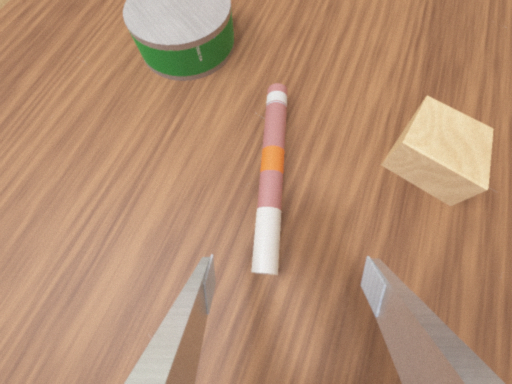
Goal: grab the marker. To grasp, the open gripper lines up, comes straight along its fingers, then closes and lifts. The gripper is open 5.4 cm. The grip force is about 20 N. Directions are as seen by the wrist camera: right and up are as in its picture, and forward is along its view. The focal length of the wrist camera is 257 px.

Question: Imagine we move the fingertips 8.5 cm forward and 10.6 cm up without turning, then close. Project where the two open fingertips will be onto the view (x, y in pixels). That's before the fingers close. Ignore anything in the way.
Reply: [233, 81] and [311, 80]

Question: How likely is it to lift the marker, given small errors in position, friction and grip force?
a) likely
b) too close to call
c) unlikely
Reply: c

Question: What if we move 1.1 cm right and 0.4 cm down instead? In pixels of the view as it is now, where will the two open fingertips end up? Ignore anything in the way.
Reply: [244, 279] and [393, 280]
